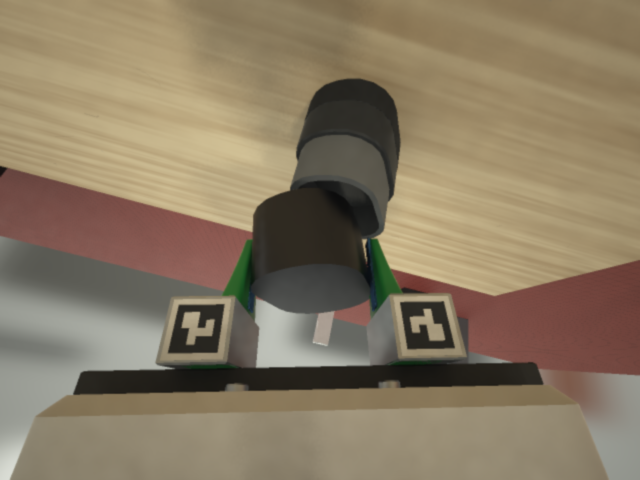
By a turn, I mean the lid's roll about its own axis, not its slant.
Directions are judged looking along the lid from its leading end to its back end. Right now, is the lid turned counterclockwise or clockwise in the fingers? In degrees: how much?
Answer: clockwise, 19.4°
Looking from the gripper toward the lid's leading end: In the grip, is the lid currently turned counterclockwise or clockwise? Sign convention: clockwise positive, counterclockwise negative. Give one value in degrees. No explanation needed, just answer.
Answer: -19.4
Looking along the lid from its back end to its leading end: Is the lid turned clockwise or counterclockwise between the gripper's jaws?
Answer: counterclockwise
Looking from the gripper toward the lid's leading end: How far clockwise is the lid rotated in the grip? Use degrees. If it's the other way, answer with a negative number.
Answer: -19.4
